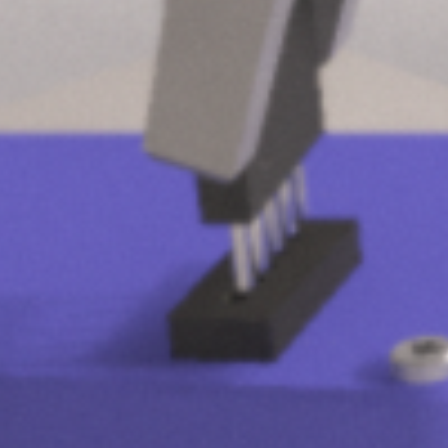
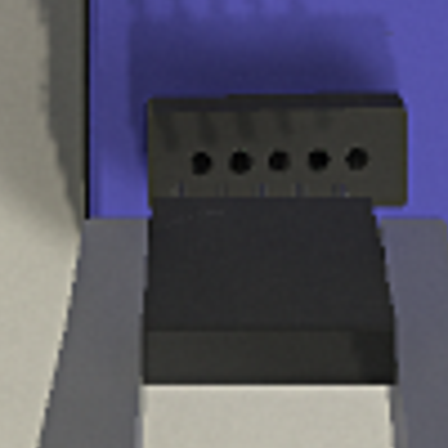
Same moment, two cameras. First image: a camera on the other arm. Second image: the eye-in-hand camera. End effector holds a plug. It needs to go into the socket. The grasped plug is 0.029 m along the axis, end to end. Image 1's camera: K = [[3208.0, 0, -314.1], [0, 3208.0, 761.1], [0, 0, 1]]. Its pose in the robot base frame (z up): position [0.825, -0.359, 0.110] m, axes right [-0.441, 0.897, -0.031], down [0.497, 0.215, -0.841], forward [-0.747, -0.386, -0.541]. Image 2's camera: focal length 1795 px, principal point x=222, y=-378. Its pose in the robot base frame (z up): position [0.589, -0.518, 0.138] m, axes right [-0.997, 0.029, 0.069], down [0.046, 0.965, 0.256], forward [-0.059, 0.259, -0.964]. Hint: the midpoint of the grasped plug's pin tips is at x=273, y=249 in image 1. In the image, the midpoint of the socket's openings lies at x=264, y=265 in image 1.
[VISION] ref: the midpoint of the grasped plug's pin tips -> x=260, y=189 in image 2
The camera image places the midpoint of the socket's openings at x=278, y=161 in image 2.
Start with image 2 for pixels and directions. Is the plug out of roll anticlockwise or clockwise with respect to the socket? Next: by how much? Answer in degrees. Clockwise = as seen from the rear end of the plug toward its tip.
0°
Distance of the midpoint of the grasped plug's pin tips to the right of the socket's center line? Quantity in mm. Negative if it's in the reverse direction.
-2.2
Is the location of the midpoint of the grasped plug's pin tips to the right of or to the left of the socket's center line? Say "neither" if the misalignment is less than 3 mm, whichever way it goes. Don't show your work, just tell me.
neither
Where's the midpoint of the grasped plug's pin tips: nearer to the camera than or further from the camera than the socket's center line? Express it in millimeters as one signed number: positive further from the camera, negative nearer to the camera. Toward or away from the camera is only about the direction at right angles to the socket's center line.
1.2
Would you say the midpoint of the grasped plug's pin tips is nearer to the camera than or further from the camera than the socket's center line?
further
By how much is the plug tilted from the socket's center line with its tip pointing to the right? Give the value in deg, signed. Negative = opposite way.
4
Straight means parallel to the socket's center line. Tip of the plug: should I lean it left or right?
Left.
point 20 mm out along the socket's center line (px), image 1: x=243, y=39
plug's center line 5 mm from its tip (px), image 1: x=266, y=195
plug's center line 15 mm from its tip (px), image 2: x=264, y=266
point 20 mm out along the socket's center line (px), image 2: x=304, y=261
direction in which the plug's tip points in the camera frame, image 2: [0.00, -0.10, 1.00]
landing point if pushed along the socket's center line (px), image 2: x=258, y=179
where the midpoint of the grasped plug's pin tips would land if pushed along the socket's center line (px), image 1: x=275, y=274
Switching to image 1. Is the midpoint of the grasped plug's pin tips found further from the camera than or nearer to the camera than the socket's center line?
nearer
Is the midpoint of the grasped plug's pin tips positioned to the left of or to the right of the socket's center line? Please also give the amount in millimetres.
right, 0.8 mm
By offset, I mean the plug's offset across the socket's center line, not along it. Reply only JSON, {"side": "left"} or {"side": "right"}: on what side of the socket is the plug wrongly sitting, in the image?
{"side": "right"}
